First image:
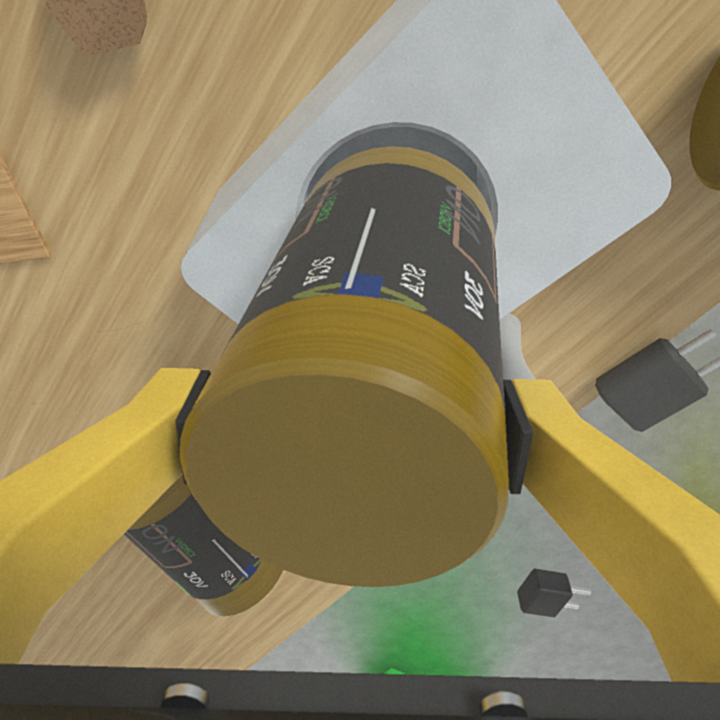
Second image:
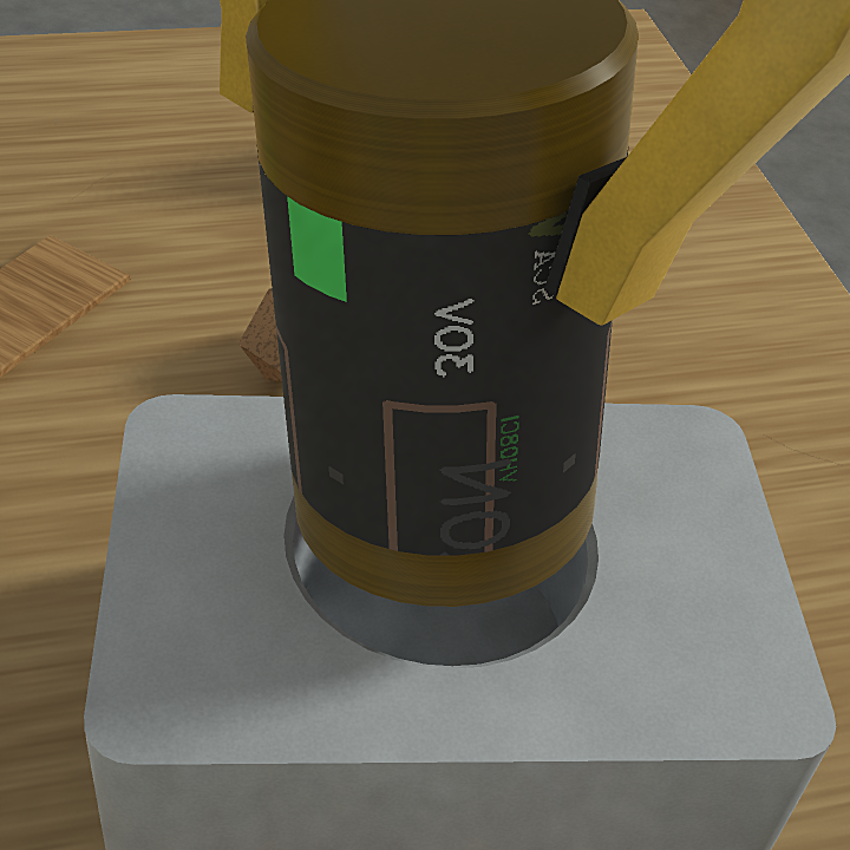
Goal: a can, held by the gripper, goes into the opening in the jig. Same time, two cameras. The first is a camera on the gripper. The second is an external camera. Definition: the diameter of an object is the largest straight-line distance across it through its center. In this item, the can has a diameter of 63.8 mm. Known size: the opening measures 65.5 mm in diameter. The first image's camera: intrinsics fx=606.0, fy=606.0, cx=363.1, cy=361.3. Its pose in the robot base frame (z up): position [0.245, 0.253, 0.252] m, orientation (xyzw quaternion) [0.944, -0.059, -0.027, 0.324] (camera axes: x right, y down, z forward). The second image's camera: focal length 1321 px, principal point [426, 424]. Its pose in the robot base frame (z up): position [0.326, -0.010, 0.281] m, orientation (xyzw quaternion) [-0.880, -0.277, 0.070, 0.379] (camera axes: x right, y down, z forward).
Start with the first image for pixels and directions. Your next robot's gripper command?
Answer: Swing the can's rear end 8° right, pivoting on its leading end. Then push it straight in.
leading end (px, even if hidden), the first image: [396, 241]
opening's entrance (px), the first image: [396, 225]
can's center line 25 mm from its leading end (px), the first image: [387, 279]
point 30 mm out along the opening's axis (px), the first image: [399, 268]
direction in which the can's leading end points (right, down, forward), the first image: [0.14, -0.61, 0.78]
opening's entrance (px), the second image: [442, 536]
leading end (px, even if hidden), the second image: [444, 502]
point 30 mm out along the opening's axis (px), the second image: [456, 442]
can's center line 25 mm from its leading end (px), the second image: [444, 412]
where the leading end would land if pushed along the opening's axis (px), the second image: [439, 536]
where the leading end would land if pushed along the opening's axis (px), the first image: [395, 226]
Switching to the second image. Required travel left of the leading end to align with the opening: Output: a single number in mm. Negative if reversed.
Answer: -0.6
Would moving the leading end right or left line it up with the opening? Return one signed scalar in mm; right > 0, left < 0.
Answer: 0.6
